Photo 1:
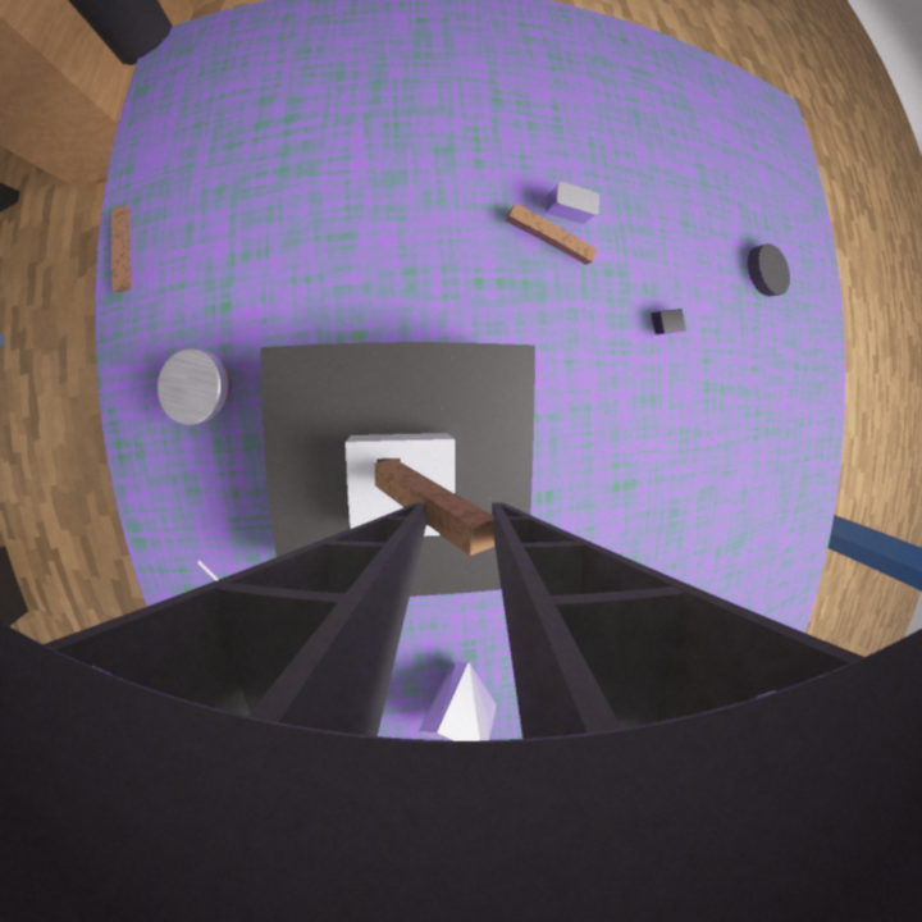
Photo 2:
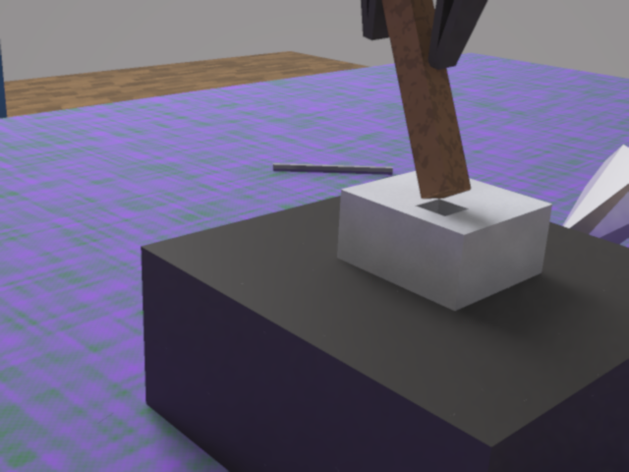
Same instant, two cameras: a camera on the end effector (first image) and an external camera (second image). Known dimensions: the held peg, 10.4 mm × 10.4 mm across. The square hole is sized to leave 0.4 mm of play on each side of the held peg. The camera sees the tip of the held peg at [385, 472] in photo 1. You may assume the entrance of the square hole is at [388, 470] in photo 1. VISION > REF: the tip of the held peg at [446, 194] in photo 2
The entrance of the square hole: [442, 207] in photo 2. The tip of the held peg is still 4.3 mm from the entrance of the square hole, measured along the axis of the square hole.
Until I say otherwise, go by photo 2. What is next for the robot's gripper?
Swing the held peg's rear end 17° right and 26° toward the camera, pivoting on its tip. Shift the held peg 0.8 mm left and 1.1 mm away from the camera. Then push it straight in.
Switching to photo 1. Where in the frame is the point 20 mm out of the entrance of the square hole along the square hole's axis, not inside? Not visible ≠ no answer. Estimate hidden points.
[388, 481]
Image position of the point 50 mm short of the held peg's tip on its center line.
[458, 520]
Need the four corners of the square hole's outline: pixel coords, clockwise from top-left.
[374, 458], [400, 457], [401, 482], [375, 483]
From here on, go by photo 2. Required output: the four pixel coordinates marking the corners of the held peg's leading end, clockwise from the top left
[421, 199], [448, 190], [471, 190], [444, 198]
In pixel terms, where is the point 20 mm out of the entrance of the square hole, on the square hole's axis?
[449, 140]
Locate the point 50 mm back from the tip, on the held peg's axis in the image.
[413, 29]
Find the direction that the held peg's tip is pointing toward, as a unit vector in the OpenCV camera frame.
[0.18, 0.98, -0.12]
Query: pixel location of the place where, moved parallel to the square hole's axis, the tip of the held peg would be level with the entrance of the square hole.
[444, 208]
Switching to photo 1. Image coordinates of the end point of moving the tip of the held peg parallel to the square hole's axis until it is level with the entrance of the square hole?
[385, 470]
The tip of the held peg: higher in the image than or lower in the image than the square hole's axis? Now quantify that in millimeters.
higher, 0.3 mm
